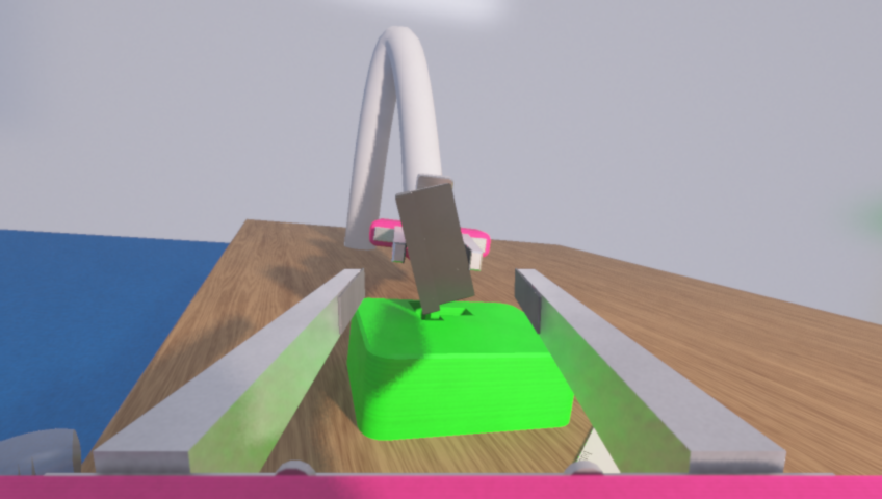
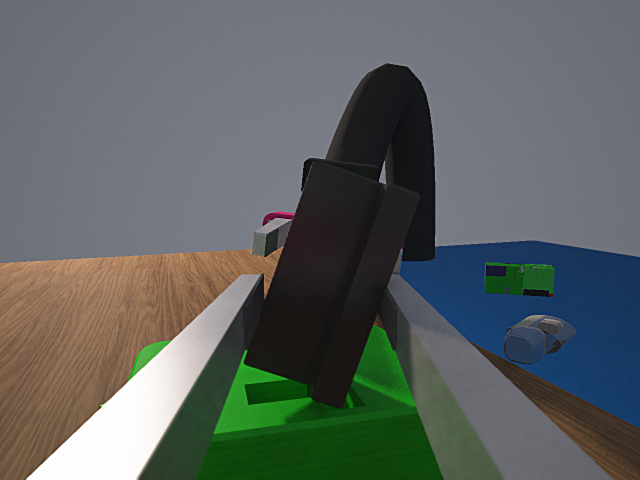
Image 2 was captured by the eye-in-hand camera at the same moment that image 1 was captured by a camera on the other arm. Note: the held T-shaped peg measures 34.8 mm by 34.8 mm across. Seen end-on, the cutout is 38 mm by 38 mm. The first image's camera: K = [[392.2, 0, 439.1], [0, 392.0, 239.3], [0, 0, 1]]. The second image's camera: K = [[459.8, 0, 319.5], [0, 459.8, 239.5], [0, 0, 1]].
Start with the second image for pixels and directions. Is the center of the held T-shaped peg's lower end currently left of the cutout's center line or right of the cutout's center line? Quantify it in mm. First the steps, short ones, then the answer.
Tip at x=291, y=373, cutout at x=298, y=388
Gap along the axis ≈ 6.8 mm
Pushed straight in, it lands at x=291, y=391
Its miss has a component of 7.6 px left
Scale that way ≈ 2.78 px/mm
Offset = 7.6 / 2.78 = 2.7 mm
Answer: Left, 2.7 mm
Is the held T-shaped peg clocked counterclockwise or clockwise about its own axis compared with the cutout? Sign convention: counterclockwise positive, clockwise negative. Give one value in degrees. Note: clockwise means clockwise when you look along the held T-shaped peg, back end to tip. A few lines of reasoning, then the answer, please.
Across its tip, its midline runs from x=247, y=359 to x=334, y=387
Matched to the cutout, that would run from x=247, y=363 to x=332, y=383
So it's rolled about 12° clockwise
Answer: -12
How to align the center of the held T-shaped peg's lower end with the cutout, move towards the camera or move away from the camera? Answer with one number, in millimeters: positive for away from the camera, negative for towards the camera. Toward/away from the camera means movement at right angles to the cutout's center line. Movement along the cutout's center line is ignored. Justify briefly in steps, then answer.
The second image: tip at x=291, y=373, cutout at x=298, y=388
The first image: tip at x=447, y=299, cutout at x=442, y=310
Let g be the gap along the axis, d the offset away from the second image's camera, and s the offset to the right in the second image
s ≈ -2.7 mm
In the second image it looks 5.0 mm out along the axis: 0.9 g + 0.43 d = 5.0
In the first image it looks 7.4 mm out along the axis: 0.96 g - 0.28 d - 0.05 s = 7.4
Solving: g = 6.8 mm, d = -2.6 mm
Answer: 2.6
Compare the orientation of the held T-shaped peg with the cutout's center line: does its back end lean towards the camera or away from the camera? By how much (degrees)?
Away, 2°
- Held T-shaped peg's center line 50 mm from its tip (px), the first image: x=430, y=225
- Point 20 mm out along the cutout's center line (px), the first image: x=446, y=280
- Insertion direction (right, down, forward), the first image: [-0.12, 0.99, 0.11]
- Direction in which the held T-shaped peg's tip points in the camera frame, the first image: [0.22, 0.96, 0.18]
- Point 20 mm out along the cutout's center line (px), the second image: x=298, y=335
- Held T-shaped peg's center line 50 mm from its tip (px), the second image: x=338, y=241
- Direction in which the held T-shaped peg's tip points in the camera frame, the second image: [-0.33, 0.94, 0.07]
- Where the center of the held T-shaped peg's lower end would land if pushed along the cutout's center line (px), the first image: x=446, y=310
